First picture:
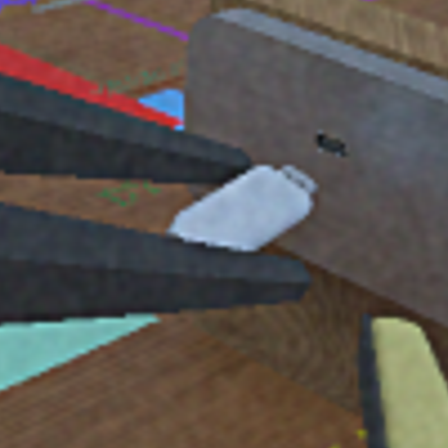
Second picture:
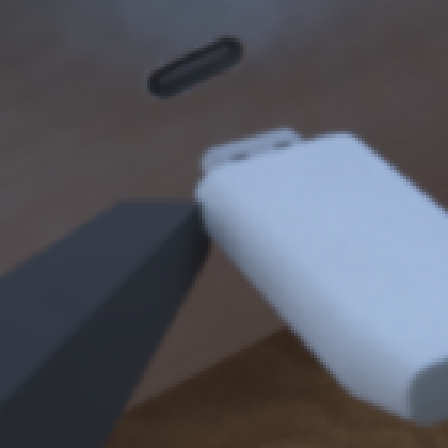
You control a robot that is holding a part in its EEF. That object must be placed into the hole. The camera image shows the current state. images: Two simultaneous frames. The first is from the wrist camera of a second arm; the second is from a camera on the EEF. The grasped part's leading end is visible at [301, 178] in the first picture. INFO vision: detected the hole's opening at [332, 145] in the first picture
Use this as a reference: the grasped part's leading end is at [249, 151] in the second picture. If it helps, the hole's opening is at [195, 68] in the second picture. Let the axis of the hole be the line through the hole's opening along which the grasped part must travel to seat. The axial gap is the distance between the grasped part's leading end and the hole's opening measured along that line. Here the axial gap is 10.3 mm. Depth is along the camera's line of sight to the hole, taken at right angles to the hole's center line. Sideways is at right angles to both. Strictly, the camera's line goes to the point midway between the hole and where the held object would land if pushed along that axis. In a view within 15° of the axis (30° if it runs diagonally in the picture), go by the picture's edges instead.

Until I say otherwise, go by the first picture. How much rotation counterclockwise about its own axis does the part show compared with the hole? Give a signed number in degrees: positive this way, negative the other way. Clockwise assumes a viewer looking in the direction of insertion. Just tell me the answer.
-19

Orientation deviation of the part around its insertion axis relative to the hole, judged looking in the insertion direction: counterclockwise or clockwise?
clockwise

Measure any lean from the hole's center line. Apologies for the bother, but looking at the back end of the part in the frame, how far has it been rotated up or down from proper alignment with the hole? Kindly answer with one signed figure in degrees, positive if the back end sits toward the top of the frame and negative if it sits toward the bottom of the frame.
-7°

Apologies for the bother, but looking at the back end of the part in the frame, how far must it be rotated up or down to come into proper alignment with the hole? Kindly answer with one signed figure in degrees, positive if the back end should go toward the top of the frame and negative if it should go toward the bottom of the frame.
+7°

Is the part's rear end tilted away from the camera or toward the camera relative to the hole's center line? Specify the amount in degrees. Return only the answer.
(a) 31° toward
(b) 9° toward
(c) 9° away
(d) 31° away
b

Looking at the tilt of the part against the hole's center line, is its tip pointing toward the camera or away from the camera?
away

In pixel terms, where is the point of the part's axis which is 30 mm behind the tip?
[218, 231]

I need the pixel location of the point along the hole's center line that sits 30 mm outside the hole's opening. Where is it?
[230, 183]

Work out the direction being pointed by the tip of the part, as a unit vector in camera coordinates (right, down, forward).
[0.56, -0.22, 0.80]

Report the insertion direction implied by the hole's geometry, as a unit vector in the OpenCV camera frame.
[0.71, -0.16, 0.69]

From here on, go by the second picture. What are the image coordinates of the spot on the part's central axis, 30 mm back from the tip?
[407, 303]

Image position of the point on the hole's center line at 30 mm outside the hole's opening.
[258, 234]

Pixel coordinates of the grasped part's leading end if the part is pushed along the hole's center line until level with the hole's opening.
[228, 100]

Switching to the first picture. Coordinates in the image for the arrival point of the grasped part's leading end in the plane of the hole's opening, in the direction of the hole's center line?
[334, 165]
